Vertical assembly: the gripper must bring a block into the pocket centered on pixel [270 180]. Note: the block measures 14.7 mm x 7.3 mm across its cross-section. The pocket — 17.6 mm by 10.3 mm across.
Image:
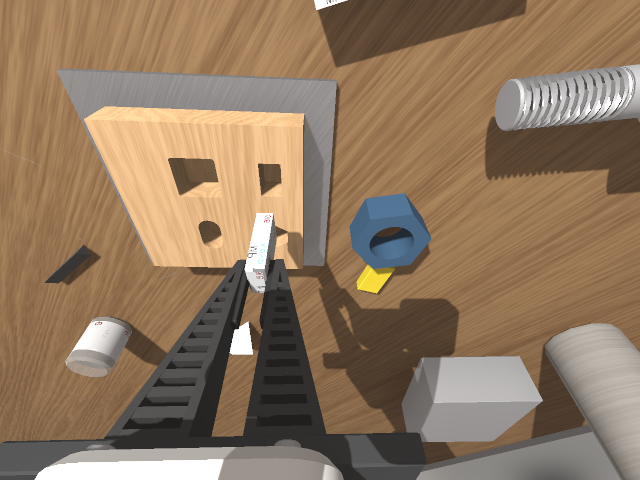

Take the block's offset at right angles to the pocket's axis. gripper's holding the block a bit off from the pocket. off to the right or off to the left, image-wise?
to the right
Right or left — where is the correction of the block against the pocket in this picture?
Left
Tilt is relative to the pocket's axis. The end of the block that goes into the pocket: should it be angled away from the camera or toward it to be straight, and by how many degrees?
Away from the camera, 3°
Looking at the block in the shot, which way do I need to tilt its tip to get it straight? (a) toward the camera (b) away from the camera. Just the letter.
b
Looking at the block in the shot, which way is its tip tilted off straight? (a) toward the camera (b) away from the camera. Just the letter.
a
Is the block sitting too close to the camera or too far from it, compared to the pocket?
Too far
